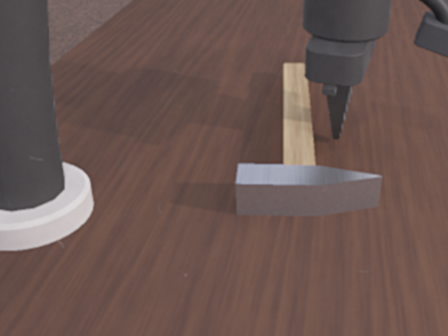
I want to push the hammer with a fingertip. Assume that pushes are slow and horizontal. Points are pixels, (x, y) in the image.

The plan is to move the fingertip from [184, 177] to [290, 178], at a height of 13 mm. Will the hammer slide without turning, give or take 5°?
Yes

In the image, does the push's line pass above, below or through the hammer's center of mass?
Through it

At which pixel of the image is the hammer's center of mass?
[295, 179]

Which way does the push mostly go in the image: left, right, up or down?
right
